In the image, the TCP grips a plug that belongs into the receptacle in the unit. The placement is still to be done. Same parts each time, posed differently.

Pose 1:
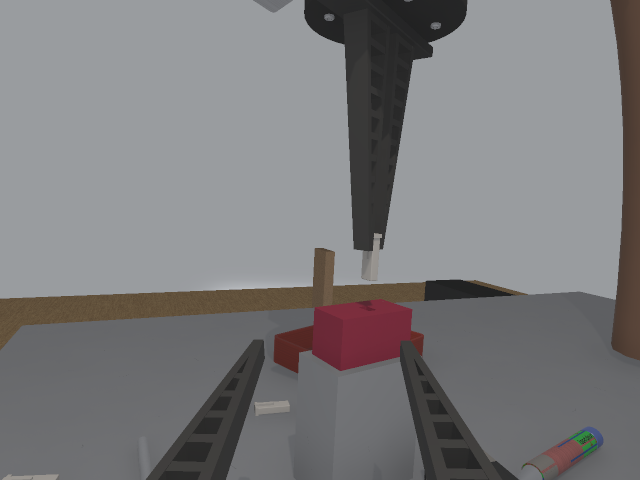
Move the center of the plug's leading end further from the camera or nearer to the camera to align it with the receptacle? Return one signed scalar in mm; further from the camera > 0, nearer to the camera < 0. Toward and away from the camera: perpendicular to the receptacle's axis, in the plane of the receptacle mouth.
0.1
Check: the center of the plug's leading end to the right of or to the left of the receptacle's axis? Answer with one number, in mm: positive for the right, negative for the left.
-0.1
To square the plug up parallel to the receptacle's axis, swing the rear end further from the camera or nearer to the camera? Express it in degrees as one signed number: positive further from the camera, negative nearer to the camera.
0
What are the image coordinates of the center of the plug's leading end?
[369, 279]
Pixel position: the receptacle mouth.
[367, 308]
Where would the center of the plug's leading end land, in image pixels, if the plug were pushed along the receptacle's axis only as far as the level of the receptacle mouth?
[367, 308]
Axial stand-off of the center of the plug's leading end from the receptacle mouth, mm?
15.8 mm

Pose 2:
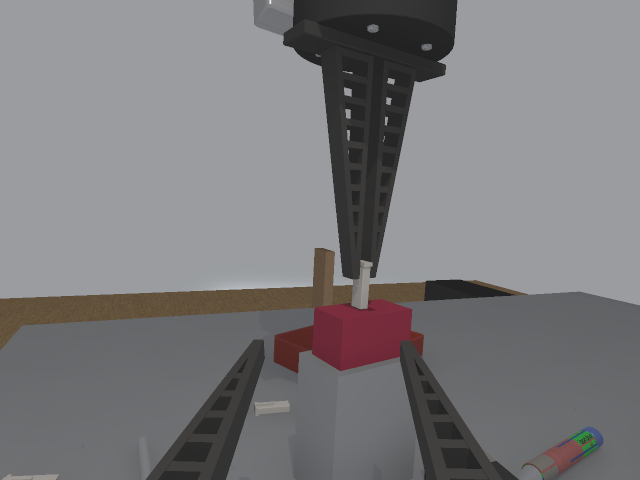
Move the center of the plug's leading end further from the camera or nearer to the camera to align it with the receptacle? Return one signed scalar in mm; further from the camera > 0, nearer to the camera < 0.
2.1
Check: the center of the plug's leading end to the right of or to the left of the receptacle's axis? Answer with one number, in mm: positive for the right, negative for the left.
-4.4
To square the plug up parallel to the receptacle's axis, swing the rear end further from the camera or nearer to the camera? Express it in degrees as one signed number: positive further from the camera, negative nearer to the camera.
0
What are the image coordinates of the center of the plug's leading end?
[359, 307]
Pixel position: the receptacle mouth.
[367, 308]
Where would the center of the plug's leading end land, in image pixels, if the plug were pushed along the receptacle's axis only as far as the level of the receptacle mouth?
[359, 308]
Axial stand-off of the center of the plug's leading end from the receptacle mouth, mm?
0.9 mm

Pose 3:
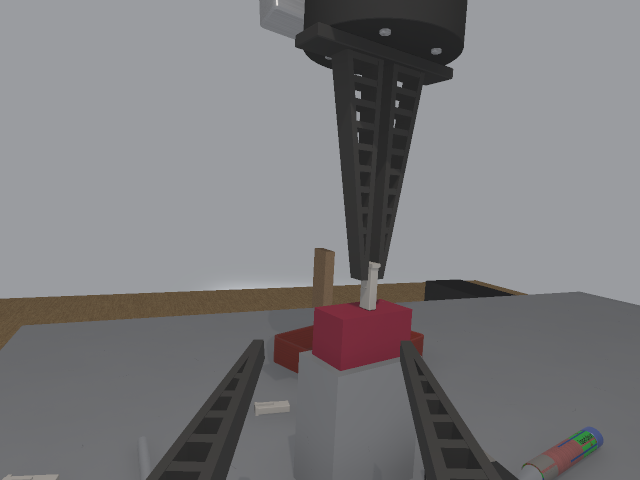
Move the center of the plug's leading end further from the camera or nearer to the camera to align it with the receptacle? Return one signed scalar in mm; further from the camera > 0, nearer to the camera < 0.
0.0
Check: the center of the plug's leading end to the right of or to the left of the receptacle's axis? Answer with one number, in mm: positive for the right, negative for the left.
0.0
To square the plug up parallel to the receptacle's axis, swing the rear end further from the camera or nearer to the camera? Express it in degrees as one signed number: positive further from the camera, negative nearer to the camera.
0
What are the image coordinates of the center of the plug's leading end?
[367, 308]
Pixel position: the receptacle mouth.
[367, 308]
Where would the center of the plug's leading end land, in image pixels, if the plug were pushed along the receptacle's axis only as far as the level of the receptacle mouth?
[367, 308]
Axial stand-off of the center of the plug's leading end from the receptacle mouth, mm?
0.1 mm

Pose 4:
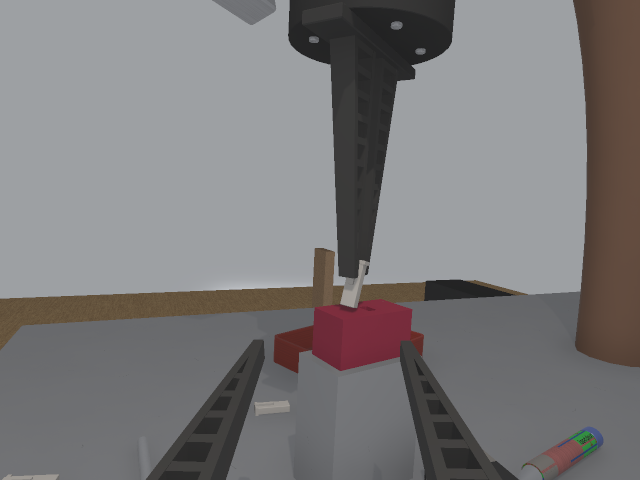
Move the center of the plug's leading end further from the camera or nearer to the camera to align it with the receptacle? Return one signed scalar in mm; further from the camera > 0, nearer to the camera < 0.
8.3
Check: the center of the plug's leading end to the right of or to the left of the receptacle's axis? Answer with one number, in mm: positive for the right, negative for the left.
-10.0
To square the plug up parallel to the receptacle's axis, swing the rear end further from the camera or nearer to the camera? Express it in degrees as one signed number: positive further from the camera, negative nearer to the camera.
-11
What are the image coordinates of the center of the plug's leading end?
[348, 306]
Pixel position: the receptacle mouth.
[367, 308]
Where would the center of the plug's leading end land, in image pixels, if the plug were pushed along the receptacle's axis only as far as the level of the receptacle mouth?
[348, 311]
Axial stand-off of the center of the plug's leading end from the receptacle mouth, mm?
2.5 mm

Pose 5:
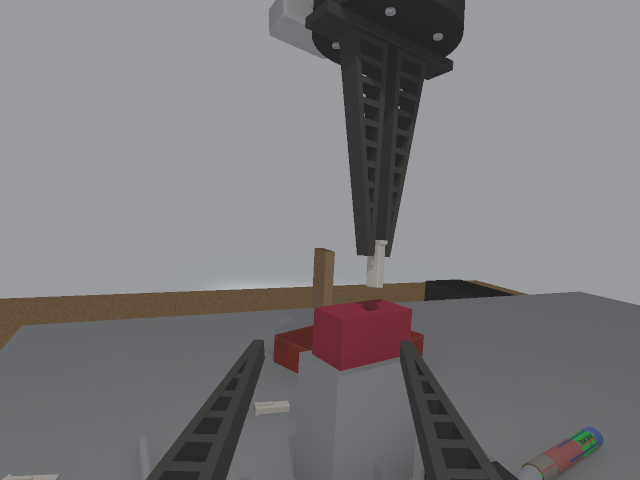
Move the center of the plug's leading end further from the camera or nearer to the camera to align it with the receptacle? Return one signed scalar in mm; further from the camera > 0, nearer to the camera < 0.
3.5
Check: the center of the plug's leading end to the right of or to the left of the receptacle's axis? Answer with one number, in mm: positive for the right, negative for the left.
2.9
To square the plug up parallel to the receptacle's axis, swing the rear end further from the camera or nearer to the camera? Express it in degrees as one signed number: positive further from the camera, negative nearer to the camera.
-8
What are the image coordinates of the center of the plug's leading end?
[374, 287]
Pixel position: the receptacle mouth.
[367, 308]
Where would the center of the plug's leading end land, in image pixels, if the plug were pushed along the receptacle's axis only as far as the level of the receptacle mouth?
[372, 310]
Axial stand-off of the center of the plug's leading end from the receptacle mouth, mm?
12.6 mm

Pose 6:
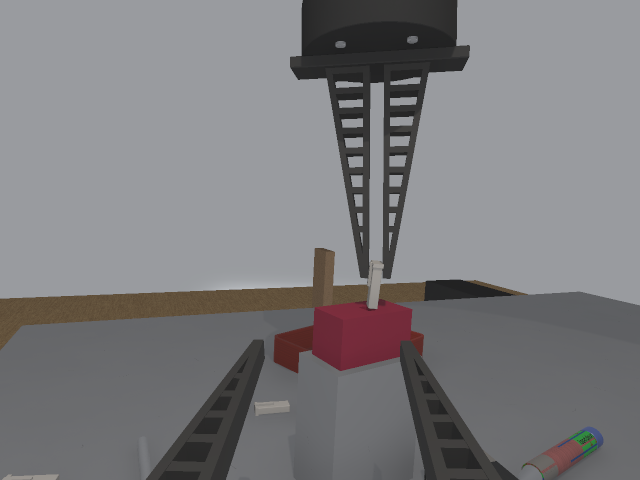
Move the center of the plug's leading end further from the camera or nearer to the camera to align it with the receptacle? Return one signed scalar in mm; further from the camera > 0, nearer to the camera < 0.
-2.8
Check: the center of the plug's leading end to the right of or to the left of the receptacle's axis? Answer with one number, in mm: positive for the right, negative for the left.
2.2
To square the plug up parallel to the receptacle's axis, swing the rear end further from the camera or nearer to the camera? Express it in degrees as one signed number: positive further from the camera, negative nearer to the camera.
3
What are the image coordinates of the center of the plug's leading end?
[371, 306]
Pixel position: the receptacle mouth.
[367, 308]
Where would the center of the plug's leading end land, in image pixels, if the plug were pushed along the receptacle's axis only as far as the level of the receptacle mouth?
[371, 307]
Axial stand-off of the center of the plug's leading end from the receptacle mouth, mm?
0.5 mm

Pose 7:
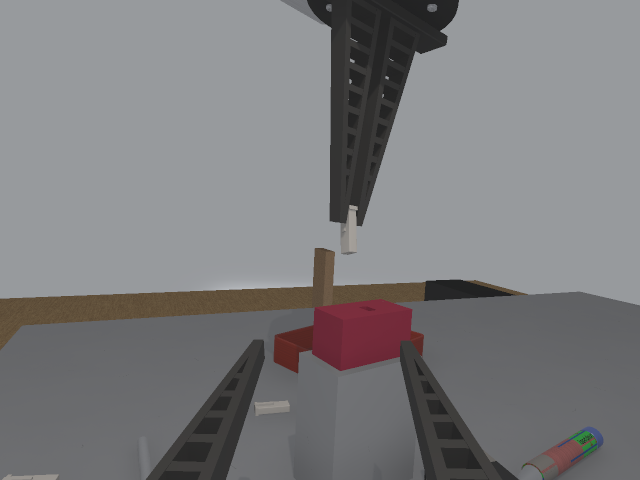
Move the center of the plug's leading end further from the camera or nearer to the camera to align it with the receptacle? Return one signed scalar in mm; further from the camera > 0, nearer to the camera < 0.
3.9
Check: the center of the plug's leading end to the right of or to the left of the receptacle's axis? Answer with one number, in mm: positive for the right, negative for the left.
-11.6
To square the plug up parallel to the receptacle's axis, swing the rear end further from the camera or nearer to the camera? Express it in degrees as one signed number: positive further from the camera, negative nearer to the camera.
-17
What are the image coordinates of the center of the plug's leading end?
[348, 253]
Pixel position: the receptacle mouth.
[367, 308]
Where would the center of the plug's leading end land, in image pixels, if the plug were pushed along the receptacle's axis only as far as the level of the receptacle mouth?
[345, 308]
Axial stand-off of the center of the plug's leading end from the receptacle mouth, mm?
29.6 mm

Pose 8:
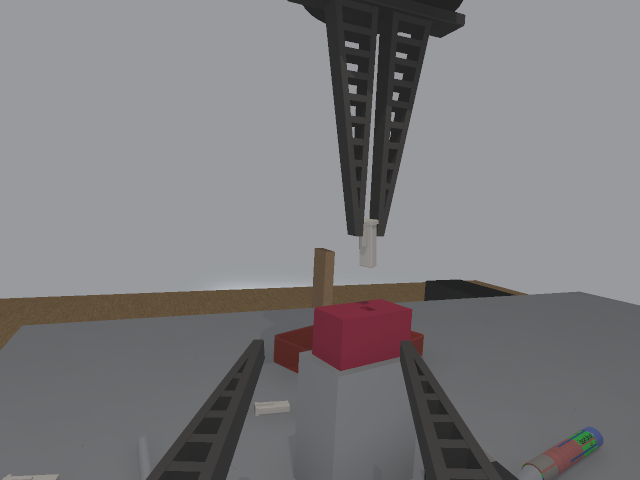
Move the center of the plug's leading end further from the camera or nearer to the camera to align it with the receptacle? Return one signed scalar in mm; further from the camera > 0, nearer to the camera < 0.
1.2
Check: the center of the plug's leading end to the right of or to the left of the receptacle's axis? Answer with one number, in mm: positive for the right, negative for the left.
-1.2
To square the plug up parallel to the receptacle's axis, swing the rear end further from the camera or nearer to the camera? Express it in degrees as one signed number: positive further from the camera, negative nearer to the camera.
9
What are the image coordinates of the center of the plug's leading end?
[367, 265]
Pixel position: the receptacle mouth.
[367, 308]
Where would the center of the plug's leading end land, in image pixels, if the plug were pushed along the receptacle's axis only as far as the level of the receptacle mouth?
[365, 308]
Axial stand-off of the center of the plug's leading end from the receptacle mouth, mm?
23.3 mm
